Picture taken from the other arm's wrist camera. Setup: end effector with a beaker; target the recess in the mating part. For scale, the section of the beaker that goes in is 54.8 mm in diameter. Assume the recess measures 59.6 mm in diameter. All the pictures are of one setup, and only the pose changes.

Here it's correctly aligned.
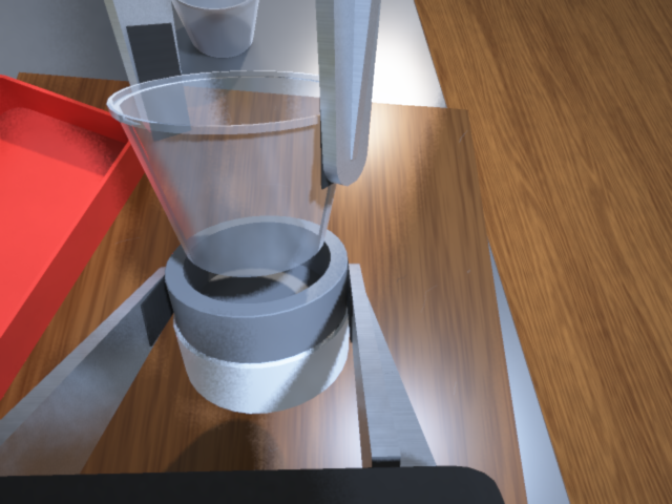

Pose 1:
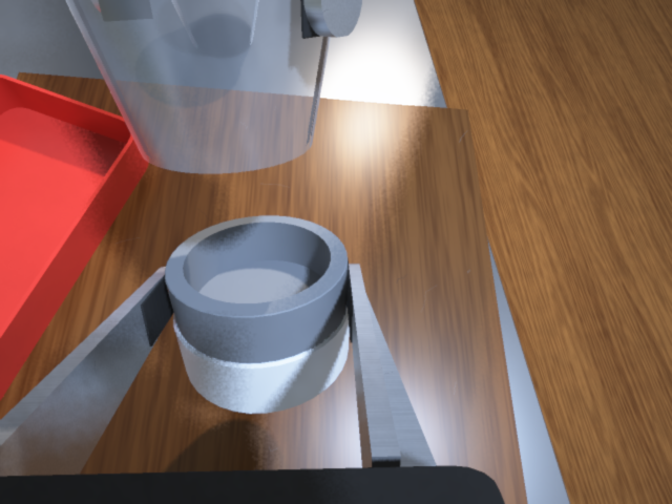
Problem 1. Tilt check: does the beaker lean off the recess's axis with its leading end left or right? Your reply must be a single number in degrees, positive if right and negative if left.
0
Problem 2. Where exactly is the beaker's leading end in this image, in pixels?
[229, 141]
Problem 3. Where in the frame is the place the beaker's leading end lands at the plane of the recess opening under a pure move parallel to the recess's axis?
[246, 266]
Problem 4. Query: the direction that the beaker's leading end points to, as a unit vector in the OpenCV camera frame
[-0.01, 0.83, 0.55]

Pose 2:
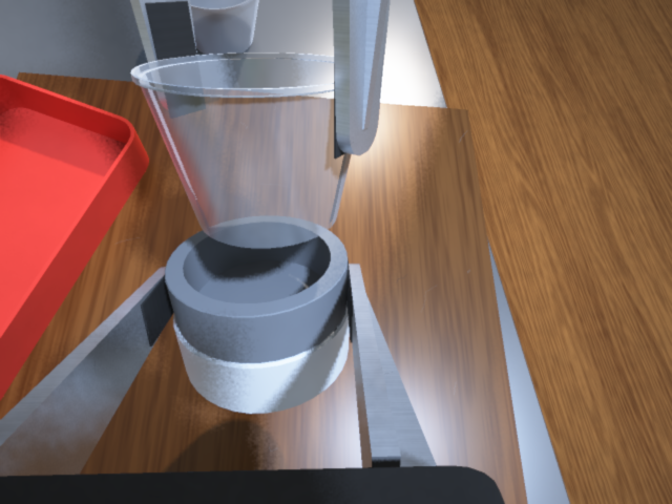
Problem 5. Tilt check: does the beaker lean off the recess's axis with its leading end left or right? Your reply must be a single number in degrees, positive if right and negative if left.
-1
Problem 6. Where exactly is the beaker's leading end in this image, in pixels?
[269, 213]
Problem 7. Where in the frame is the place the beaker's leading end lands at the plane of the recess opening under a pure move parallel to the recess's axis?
[272, 246]
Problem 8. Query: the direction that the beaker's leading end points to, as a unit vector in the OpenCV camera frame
[-0.01, 0.84, 0.54]

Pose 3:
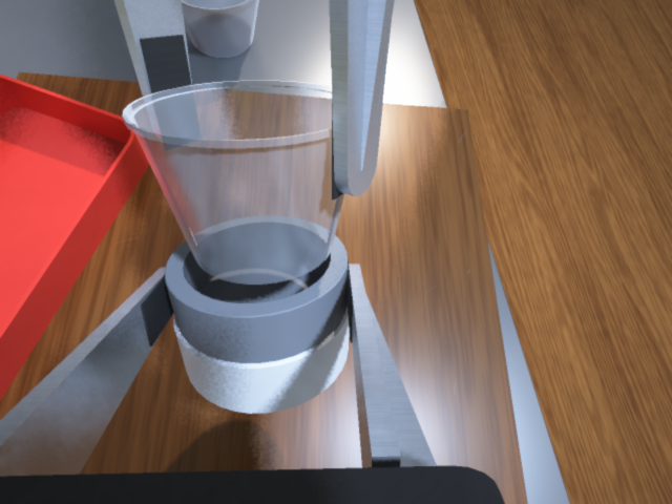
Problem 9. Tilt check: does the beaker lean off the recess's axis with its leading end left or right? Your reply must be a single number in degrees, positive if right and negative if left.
0
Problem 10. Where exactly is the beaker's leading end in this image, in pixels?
[264, 243]
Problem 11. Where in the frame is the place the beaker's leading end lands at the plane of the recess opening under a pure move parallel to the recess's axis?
[266, 256]
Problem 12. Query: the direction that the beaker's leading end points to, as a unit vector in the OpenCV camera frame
[-0.01, 0.83, 0.55]

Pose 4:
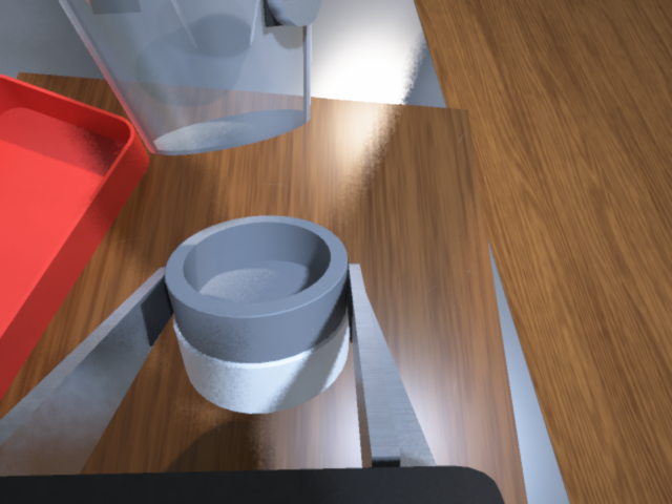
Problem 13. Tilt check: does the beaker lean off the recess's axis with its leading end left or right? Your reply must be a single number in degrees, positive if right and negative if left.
+8
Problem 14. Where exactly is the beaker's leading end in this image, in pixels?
[231, 130]
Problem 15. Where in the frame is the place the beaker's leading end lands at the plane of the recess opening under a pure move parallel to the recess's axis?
[248, 256]
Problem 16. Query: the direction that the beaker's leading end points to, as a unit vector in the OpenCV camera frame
[0.15, 0.86, 0.48]

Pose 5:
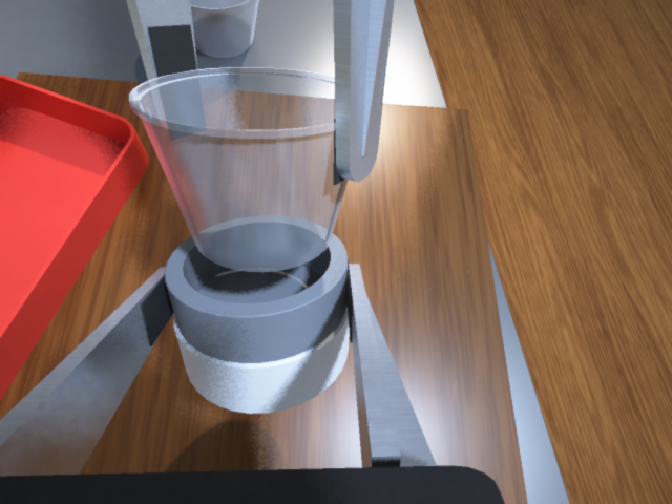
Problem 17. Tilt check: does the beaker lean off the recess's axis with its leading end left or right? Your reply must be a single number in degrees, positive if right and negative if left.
-2
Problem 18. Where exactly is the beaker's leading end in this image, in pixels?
[265, 231]
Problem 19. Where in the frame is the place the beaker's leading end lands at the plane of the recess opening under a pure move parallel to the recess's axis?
[267, 250]
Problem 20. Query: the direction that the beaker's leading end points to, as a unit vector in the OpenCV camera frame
[-0.05, 0.81, 0.58]

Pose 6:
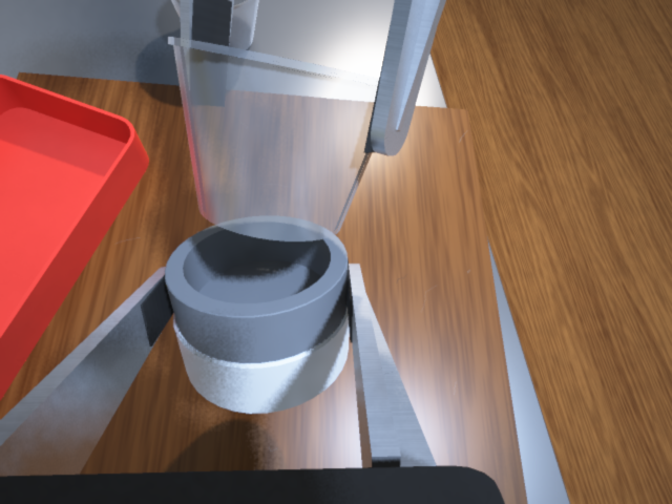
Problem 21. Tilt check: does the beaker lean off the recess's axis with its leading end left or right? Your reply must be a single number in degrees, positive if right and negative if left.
-12
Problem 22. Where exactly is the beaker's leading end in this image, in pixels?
[272, 214]
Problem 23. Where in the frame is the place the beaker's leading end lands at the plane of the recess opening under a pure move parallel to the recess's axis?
[275, 253]
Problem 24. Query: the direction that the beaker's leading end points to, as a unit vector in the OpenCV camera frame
[-0.18, 0.91, 0.38]

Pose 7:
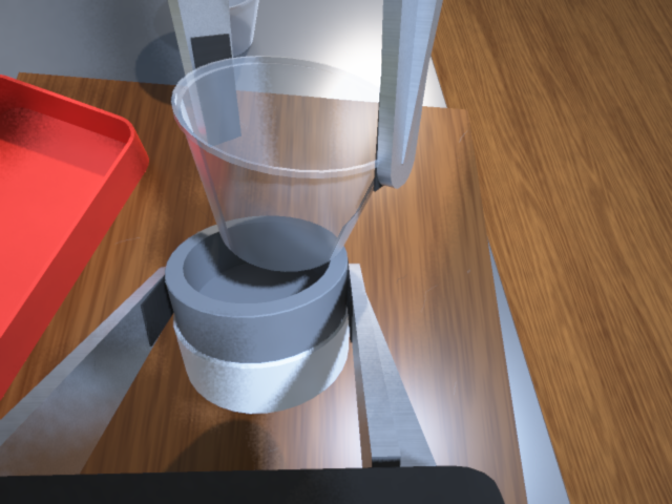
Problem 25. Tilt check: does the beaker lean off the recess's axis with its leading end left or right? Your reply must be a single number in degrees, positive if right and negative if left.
-6
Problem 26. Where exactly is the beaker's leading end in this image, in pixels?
[284, 223]
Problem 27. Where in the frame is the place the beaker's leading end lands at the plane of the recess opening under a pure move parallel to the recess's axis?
[285, 238]
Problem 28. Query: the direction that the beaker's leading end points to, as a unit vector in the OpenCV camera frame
[-0.15, 0.68, 0.71]
